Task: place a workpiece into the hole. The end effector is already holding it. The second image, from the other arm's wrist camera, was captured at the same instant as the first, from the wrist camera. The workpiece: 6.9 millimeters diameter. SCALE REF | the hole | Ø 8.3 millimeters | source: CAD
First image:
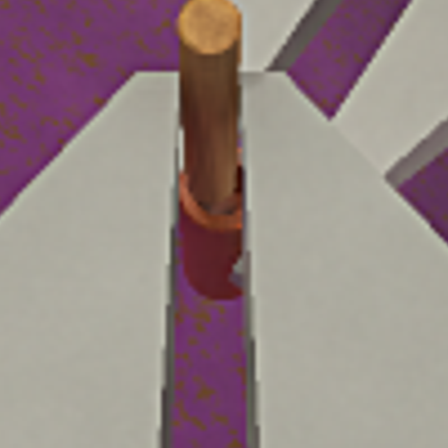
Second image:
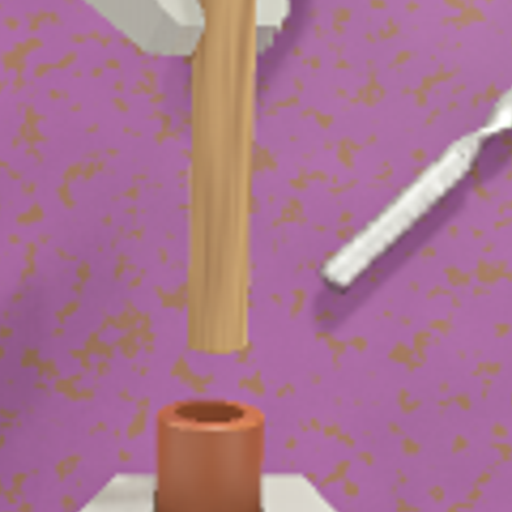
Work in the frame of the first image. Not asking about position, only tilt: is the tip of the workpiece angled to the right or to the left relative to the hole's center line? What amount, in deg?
0°
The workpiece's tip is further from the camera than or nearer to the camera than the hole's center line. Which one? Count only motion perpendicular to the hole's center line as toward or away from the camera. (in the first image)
nearer
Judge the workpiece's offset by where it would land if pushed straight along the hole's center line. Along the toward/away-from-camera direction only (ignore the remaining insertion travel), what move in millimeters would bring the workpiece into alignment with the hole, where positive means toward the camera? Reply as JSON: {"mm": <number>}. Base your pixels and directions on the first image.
{"mm": -1}
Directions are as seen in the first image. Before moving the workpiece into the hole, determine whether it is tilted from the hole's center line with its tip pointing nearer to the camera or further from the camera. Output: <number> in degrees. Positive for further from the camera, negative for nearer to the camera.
0
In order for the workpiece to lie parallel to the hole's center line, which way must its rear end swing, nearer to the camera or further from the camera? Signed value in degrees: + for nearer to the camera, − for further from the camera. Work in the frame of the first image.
0
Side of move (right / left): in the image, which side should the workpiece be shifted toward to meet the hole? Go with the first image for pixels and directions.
Right
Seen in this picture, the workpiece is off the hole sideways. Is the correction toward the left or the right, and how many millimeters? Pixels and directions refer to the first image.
Toward the right, 2 mm
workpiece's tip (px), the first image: (210, 180)
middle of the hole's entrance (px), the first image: (221, 187)
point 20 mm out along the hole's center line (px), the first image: (221, 140)
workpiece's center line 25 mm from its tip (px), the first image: (210, 116)
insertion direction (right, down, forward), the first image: [0.00, 0.44, 0.90]
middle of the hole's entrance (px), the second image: (210, 412)
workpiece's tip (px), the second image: (216, 347)
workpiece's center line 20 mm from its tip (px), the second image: (221, 176)
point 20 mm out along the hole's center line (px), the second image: (215, 242)
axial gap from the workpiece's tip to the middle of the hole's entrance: 7 mm
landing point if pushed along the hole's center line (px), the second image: (215, 407)
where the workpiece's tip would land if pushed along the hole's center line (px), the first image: (210, 196)
